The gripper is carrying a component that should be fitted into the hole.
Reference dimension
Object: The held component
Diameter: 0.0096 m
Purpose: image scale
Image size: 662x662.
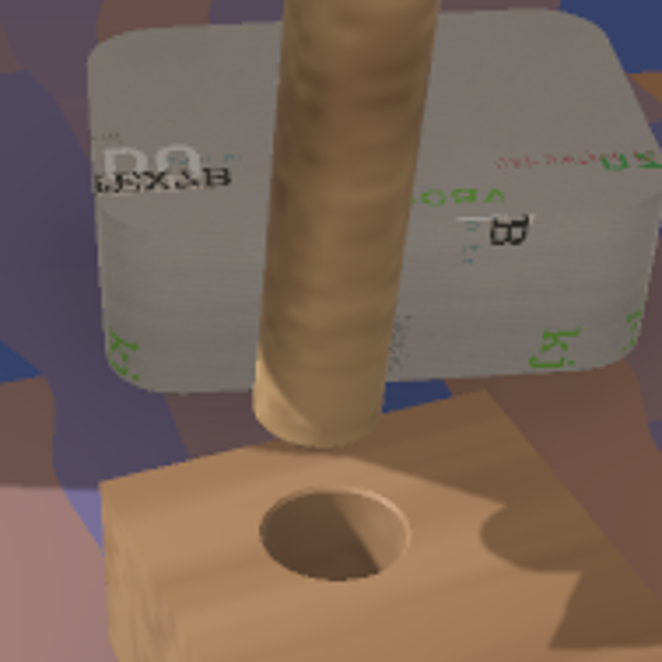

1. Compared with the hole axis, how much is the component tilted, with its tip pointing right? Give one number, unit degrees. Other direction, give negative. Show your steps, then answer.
Tip at [315, 421]
30 mm back along its center line: [358, 33]
If it were straight, that would be at [333, 19]
The difference has a component of 25.2 px right
At about 15.9 px/mm, that's 25.2 / 15.9 = 1.6 mm
Its upper end leans asin(1.6 / 30) = 3° that way, so its tip points left
=> -3

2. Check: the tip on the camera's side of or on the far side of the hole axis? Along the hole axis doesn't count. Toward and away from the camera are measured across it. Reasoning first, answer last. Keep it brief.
Tip at [315, 421], hole at [335, 531]
Gap along the axis ≈ 11.9 mm
Pushed straight in, it lands at [310, 546]
Its miss has a component of 15.7 px towards the camera
Scale that way ≈ 7.87 px/mm
Offset = 15.7 / 7.87 = 2.0 mm
=> Camera's side

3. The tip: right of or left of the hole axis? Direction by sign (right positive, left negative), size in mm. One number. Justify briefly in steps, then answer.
Tip at [315, 421], hole at [335, 531]
Gap along the axis ≈ 11.9 mm
Pushed straight in, it lands at [310, 546]
Its miss has a component of 24.4 px left
Scale that way ≈ 12.42 px/mm
Offset = 24.4 / 12.42 = 2.0 mm
=> -2.0
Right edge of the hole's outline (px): [406, 534]
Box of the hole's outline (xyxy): [263, 487, 406, 578]
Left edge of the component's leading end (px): [271, 417]
